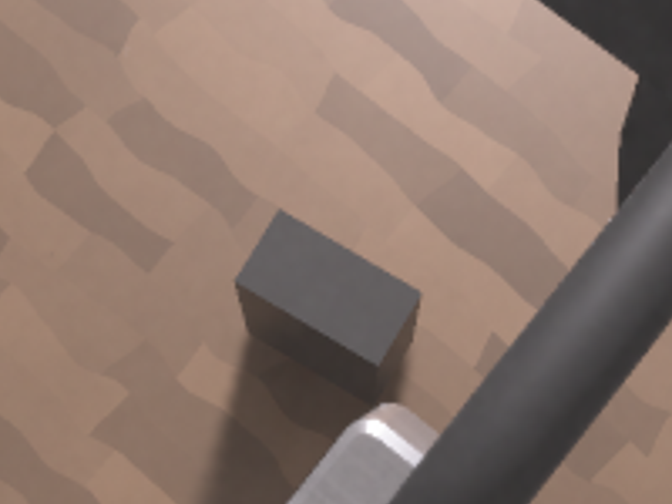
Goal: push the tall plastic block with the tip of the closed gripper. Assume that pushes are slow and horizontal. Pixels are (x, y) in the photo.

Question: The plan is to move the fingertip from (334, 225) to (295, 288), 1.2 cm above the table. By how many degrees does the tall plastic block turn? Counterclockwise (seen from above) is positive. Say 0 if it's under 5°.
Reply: 24
